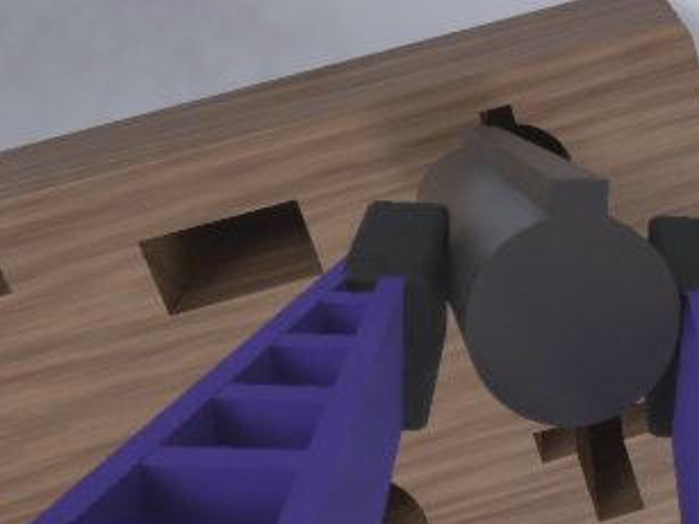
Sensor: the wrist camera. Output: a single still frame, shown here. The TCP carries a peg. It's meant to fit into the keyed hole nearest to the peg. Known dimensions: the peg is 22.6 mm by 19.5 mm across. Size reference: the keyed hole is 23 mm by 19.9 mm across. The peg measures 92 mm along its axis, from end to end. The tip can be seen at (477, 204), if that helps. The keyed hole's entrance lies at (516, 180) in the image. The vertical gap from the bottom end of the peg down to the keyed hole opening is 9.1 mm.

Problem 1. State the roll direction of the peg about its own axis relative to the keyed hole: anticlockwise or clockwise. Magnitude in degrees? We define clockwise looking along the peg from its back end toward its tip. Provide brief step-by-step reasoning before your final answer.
Across its tip, its midline runs from (416, 203) to (537, 205)
Matched to the keyed hole, that would run from (419, 223) to (534, 186)
So it's rolled about 19° clockwise
Final answer: 19° clockwise

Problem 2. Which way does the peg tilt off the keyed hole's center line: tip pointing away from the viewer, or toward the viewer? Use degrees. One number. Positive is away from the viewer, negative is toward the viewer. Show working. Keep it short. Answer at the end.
Tip at (477, 204)
50 mm back along its center line: (516, 251)
If it were straight, that would be at (461, 333)
The difference has a component of 80.7 px toward the viewer
At about 7.53 px/mm, that's 80.7 / 7.53 = 10.7 mm
Its back end leans asin(10.7 / 50) = 12° that way, so its tip points away from the viewer
Final answer: 12

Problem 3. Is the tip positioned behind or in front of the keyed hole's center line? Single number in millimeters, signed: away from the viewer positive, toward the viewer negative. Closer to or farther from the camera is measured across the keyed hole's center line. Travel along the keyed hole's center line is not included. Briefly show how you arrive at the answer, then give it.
Tip at (477, 204), keyed hole at (516, 180)
Gap along the axis ≈ 9.1 mm
Pushed straight in, it lands at (479, 187)
Its miss has a component of 10.2 px away from the viewer
Scale that way ≈ 5.62 px/mm
Offset = 10.2 / 5.62 = 1.8 mm
Final answer: 1.8

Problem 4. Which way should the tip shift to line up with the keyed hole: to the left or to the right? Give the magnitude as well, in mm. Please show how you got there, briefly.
Tip at (477, 204), keyed hole at (516, 180)
Gap along the axis ≈ 9.1 mm
Pushed straight in, it lands at (479, 187)
Its miss has a component of 36.6 px to the left
Scale that way ≈ 6.0 px/mm
Offset = 36.6 / 6.0 = 6.1 mm
Final answer: 6.1 mm right

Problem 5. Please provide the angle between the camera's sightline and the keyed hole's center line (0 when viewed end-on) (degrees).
17
